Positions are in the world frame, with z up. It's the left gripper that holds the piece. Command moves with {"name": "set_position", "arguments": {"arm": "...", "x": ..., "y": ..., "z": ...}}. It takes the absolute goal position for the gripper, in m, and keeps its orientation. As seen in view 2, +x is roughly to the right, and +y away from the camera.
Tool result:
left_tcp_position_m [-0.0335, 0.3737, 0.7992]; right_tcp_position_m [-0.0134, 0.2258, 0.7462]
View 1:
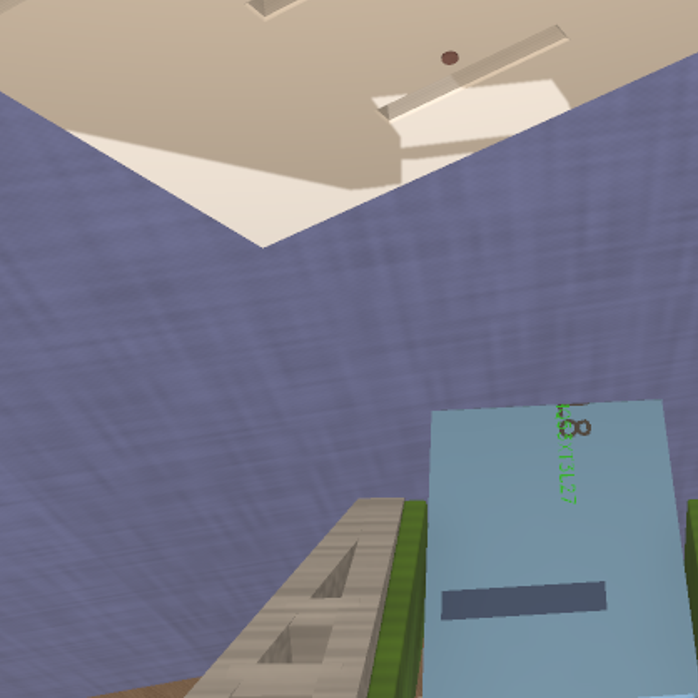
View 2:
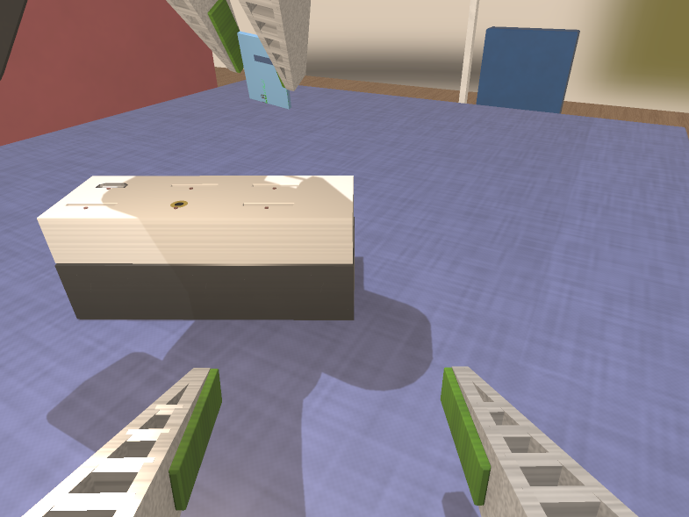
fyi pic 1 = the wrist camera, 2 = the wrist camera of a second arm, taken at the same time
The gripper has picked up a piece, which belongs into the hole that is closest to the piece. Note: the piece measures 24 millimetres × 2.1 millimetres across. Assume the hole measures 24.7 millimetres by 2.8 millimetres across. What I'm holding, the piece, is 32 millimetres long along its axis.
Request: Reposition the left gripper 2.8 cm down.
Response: {"name": "set_position", "arguments": {"arm": "left", "x": -0.0335, "y": 0.3737, "z": 0.7712}}
